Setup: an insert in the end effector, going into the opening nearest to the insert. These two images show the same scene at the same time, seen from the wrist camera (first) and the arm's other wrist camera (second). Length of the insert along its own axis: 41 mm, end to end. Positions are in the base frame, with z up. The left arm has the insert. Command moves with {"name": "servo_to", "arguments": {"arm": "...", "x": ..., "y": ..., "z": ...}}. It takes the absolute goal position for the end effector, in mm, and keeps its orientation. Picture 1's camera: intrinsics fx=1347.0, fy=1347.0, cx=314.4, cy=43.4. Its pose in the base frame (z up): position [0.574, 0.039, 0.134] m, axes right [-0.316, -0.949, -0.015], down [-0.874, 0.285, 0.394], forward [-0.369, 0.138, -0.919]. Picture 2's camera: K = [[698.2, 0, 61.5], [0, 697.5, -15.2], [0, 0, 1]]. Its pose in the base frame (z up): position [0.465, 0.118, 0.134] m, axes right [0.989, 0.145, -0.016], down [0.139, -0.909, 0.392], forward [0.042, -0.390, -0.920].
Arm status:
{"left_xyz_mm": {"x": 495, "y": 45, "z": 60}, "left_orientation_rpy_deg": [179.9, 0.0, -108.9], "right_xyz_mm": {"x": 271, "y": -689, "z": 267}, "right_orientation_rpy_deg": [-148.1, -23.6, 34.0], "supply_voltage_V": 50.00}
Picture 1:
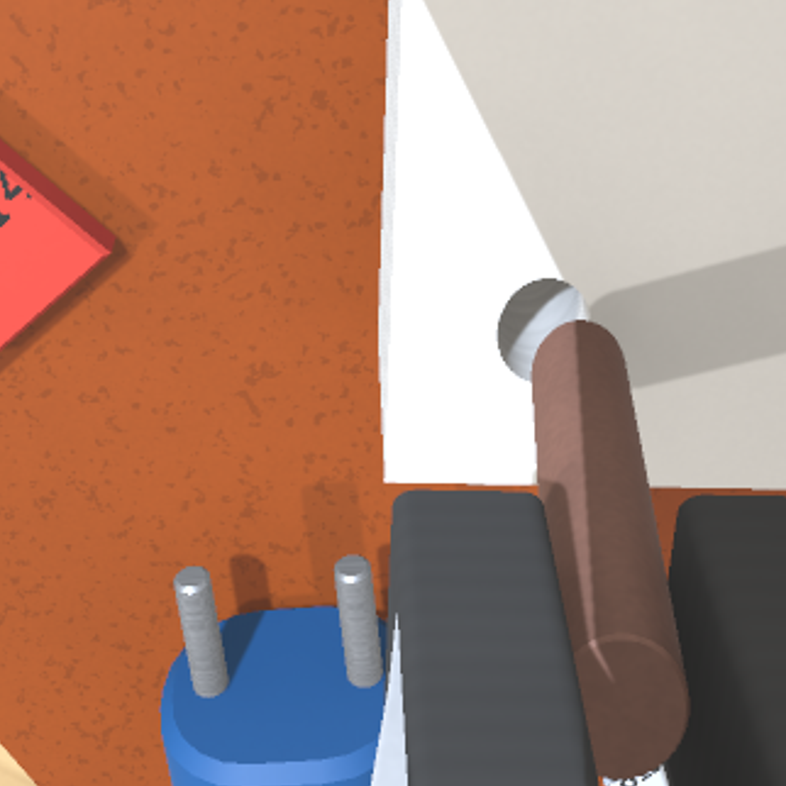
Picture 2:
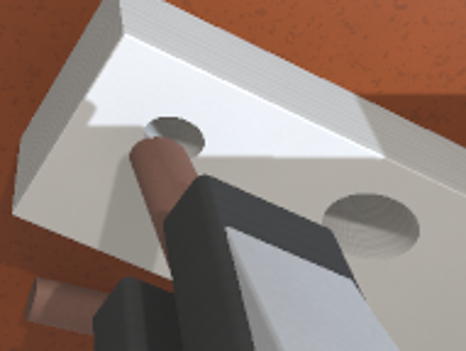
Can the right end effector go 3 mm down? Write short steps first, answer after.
Now at {"x": 271, "y": -689, "z": 267}
Move by {"x": 0, "y": 0, "z": -3}
x: 271 + 0 = 271
y: -689 + 0 = -689
z: 267 - 3 = 264
Answer: {"name": "servo_to", "arguments": {"arm": "right", "x": 271, "y": -689, "z": 264}}

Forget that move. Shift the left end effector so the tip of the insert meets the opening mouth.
{"name": "servo_to", "arguments": {"arm": "left", "x": 498, "y": 47, "z": 56}}

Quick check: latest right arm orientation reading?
[-148.1, -23.6, 34.0]
